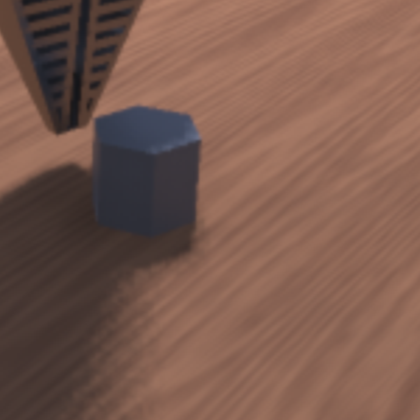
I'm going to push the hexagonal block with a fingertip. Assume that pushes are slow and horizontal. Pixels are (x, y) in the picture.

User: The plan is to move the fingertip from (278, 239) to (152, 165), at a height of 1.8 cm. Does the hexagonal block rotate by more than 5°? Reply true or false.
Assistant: false
